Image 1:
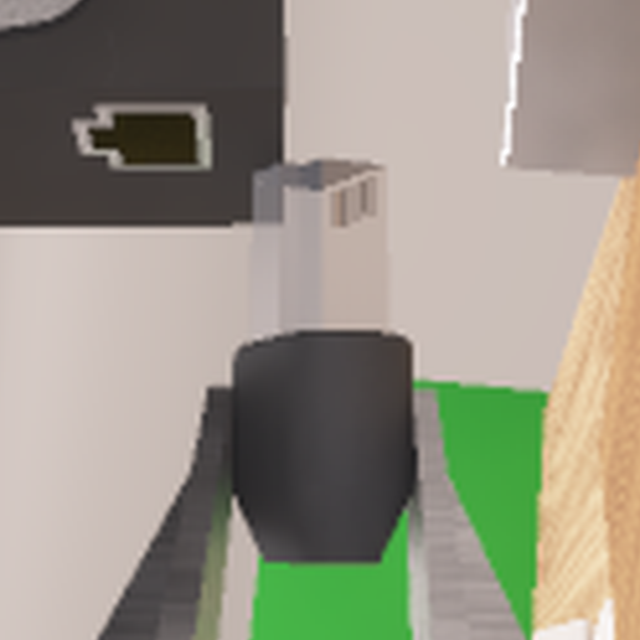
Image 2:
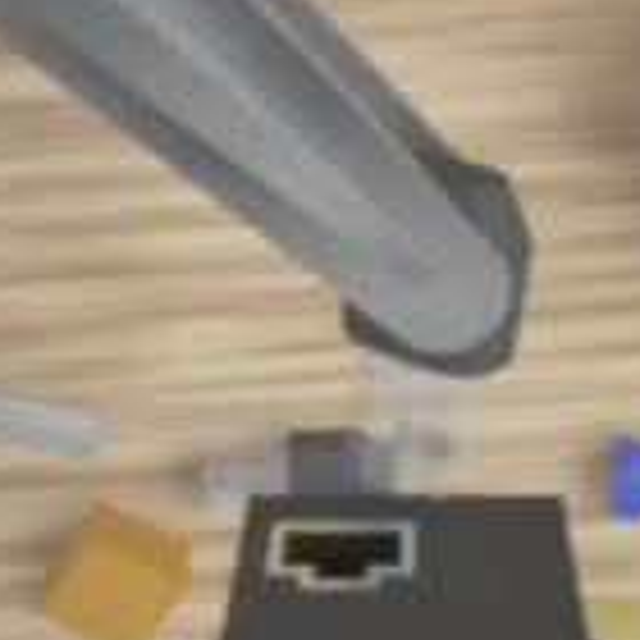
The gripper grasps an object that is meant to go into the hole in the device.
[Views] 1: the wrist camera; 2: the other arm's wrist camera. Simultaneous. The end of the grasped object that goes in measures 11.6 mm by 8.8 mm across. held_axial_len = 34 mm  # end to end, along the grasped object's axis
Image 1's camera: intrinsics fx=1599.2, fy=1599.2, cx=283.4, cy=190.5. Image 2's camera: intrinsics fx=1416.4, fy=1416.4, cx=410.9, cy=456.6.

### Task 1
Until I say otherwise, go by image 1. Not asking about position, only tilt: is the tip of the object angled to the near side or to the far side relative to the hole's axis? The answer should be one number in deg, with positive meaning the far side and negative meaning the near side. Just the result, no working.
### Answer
-7.1

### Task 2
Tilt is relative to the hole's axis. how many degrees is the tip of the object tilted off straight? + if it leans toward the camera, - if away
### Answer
+7.1°

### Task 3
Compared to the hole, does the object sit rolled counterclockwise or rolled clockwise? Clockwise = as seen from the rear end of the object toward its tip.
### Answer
clockwise

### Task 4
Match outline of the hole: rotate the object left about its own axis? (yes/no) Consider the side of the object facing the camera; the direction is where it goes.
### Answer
yes

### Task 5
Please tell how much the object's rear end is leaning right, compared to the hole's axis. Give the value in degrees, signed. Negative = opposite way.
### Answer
-0.4

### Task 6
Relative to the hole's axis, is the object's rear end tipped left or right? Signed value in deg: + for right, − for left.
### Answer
-0.4

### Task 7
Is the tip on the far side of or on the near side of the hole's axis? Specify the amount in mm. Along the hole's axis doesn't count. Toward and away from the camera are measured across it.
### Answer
far side, 6.2 mm

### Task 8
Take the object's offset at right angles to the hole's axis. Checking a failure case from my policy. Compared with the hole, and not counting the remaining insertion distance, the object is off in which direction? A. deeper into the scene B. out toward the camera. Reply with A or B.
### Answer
A
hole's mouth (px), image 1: x=156, y=138
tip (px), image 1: x=320, y=174
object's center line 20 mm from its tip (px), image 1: x=320, y=401
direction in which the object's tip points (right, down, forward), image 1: [0.00, -0.97, 0.23]
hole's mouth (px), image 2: x=341, y=548
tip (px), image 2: x=407, y=470
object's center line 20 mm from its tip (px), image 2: x=432, y=298
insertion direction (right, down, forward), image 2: [0.00, 0.88, 0.48]
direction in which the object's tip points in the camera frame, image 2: [-0.12, 0.86, 0.49]
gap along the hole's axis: 0.9 mm
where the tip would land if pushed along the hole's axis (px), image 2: x=407, y=478
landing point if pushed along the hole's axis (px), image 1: x=320, y=165
